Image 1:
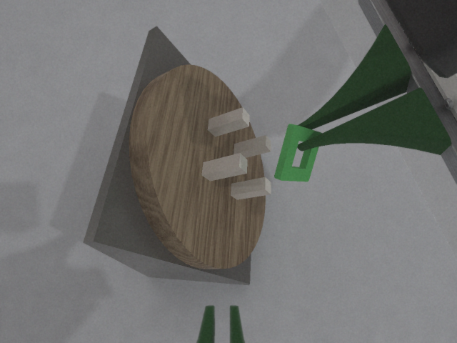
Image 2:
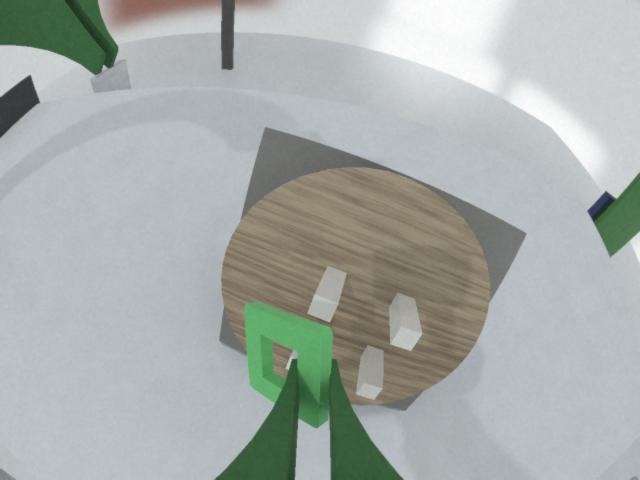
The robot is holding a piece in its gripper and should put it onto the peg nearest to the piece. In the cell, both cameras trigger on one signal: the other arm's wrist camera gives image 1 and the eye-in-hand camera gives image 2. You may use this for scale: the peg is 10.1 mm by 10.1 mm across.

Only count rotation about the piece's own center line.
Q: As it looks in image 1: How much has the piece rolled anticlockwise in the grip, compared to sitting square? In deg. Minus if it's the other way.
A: -2
